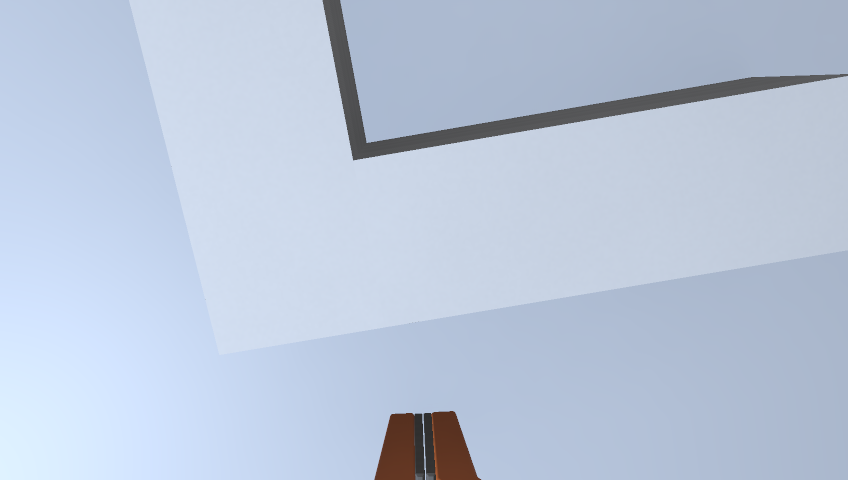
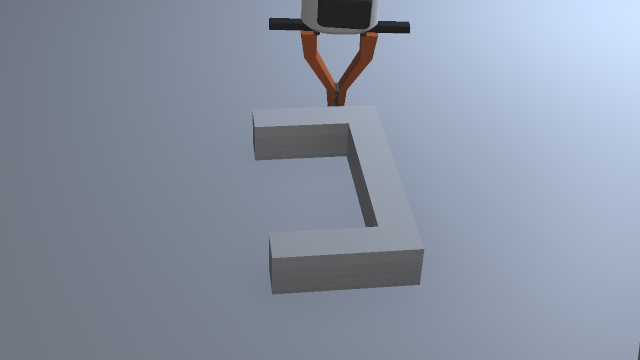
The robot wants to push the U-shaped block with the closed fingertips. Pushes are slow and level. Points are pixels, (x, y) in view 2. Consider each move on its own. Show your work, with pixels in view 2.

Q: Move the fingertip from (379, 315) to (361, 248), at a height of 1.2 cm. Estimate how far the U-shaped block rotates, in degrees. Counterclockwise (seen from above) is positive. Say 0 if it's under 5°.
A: Center of mass: (348, 188)
Looking along the push, its line passes 0.1 cm left of the center of mass.
That leaves almost no lever to turn it.
Answer: 0

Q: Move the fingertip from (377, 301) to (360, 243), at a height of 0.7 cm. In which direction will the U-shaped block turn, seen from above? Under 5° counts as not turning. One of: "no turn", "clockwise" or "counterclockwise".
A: Center of mass: (348, 188)
The line of the push goes through the center of mass.
That leaves almost no lever to turn it.
Answer: no turn
